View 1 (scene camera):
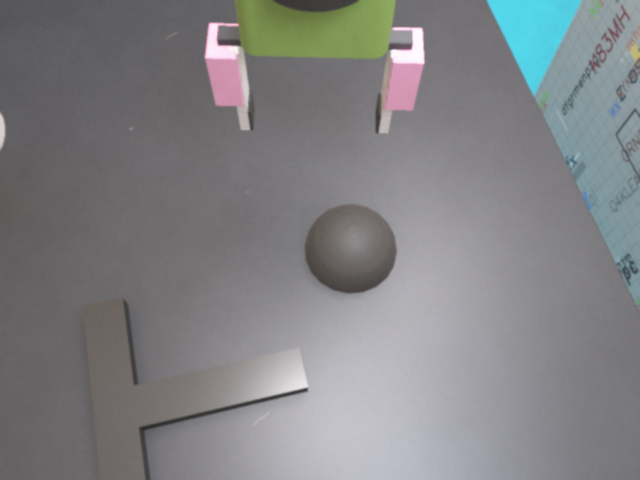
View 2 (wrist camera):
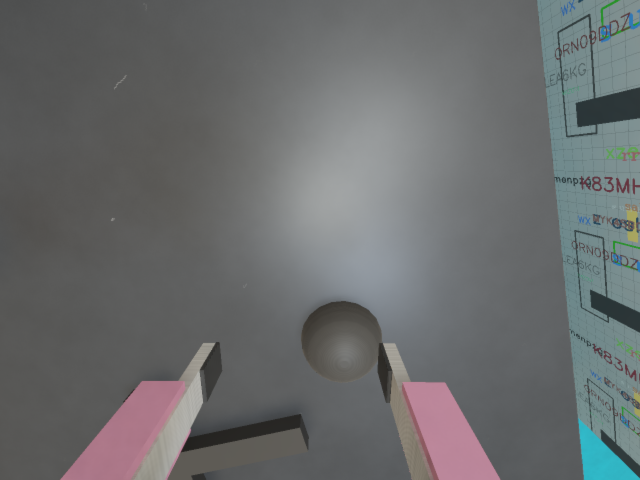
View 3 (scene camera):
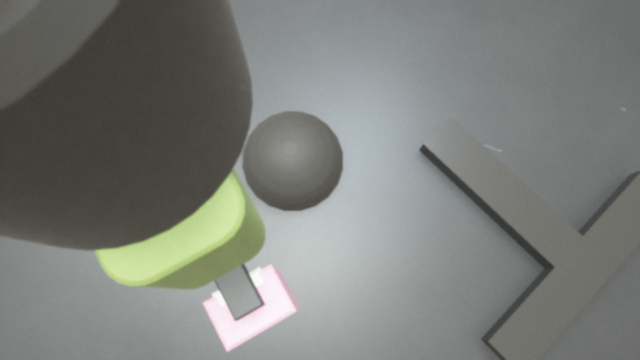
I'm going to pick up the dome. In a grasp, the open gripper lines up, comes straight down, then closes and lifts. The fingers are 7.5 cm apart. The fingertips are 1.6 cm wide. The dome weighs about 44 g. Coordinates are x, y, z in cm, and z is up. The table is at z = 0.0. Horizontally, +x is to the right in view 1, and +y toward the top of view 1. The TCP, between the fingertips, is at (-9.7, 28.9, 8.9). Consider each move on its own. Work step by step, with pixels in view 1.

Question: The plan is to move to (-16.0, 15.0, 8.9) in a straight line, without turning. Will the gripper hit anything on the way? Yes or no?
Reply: Path of the gripper's tip: (314, 121) to (194, 340)
Height above the table: 8.9 cm to 8.9 cm
Nothing is in the way.
Answer: No

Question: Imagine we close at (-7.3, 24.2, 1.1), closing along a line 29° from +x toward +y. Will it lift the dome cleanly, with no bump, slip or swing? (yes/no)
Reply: Open fingertips: (300, 266) and (394, 219)
Their height above the table: 1.1 cm
Way in: clear.
The fingers overlap it by 2.2 cm from their tips.
Width at the pads: 6.1 cm
Once gripped, the pads press on it about 20° from head-on.
Weight: about 44 g
Center of mass: (351, 243), 0.2 cm horizontally from the middle of where it's gripped
The pads can hold that.
Answer: yes
